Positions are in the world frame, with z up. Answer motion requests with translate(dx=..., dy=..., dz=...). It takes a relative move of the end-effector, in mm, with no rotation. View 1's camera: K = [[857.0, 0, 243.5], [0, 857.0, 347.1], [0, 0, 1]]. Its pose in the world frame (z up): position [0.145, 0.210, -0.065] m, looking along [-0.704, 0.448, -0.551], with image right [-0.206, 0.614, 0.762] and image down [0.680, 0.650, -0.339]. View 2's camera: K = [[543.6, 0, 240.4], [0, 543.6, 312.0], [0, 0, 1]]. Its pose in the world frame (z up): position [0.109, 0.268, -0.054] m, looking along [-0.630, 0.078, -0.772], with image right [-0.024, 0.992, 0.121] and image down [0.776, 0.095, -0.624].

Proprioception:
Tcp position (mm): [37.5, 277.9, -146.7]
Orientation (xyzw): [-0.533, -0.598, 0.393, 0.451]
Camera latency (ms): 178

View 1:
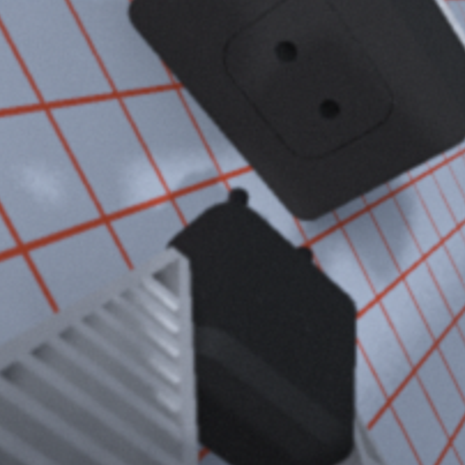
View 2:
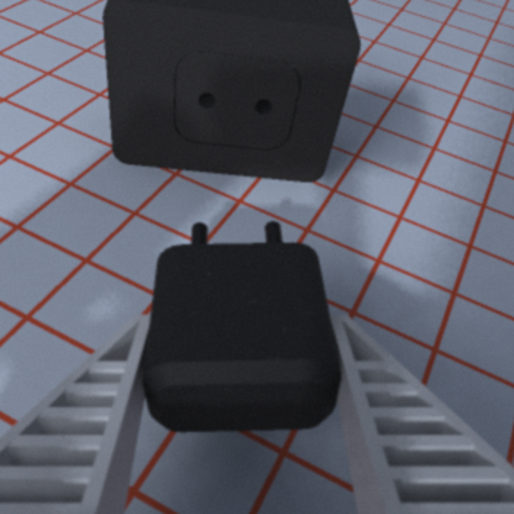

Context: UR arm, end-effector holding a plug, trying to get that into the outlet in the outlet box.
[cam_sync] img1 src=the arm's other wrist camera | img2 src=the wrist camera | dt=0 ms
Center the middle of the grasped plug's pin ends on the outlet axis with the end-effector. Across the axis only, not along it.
translate(dx=0.0, dy=-0.5, dz=-1.1)
